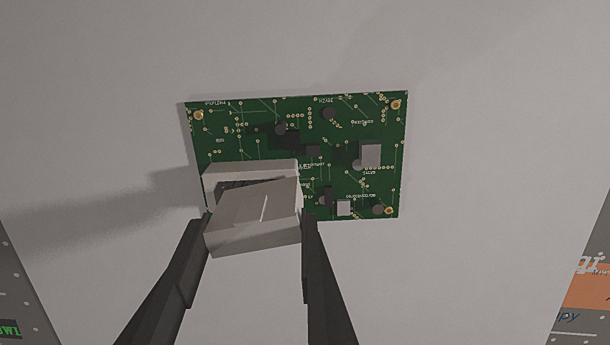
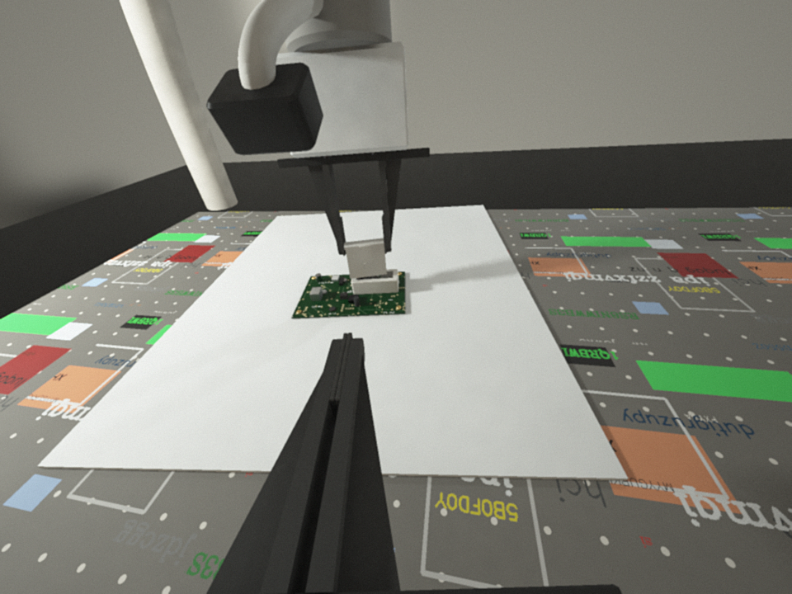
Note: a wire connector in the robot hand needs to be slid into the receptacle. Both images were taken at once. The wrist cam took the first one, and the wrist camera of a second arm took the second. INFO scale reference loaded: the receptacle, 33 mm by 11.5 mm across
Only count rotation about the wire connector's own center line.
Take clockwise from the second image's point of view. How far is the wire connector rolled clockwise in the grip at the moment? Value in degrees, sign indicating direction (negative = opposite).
-10
